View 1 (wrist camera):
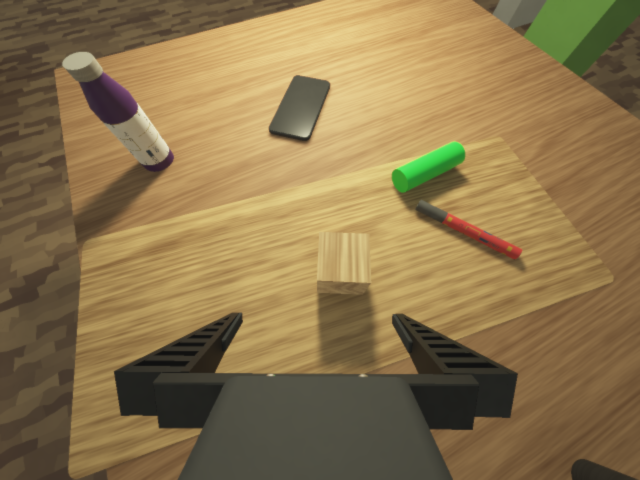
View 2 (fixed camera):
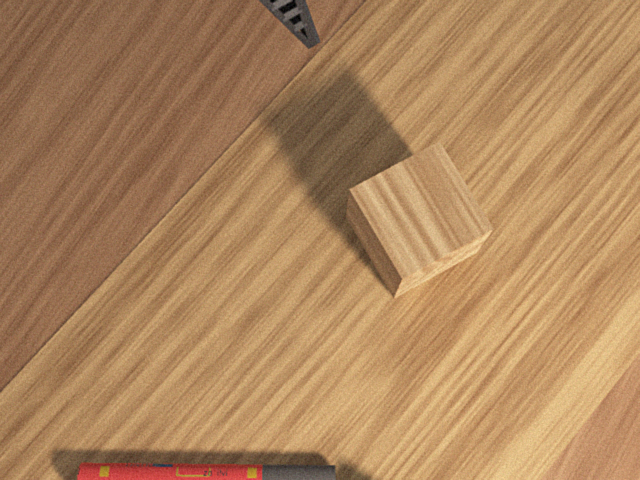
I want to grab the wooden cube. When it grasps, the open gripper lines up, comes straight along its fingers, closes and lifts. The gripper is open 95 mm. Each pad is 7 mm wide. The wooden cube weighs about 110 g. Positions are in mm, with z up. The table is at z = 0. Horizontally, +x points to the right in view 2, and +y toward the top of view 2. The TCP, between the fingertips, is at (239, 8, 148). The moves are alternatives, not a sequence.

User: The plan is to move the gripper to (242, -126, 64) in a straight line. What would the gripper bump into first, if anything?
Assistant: Nothing

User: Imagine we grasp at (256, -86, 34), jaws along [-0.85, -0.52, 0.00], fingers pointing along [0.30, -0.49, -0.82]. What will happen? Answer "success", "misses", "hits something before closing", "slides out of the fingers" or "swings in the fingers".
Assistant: success

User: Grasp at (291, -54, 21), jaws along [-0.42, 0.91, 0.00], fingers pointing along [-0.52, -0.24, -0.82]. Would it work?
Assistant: No.

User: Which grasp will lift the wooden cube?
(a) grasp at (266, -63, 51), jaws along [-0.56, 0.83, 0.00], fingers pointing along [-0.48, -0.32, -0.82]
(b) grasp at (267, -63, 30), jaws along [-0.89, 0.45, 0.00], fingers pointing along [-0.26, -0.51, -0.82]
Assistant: (a)

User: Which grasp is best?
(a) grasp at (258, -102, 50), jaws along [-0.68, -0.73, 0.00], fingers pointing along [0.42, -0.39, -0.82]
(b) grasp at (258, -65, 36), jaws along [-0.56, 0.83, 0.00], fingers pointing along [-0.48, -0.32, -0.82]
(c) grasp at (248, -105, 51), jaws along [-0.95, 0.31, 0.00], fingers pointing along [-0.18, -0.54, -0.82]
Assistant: (b)

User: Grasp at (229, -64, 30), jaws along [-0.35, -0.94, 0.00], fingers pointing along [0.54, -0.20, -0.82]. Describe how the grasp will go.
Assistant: It slips out as the fingers close.

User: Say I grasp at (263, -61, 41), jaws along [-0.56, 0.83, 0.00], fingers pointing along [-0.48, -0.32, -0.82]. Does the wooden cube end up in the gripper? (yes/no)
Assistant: yes

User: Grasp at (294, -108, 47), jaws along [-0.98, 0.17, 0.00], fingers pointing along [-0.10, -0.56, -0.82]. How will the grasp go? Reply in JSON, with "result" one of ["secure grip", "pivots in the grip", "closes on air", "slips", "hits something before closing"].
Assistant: {"result": "hits something before closing"}

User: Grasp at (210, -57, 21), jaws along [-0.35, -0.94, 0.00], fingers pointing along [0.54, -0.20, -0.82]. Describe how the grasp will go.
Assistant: The fingers miss it, and close on air.

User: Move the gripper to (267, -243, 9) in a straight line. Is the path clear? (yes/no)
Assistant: no
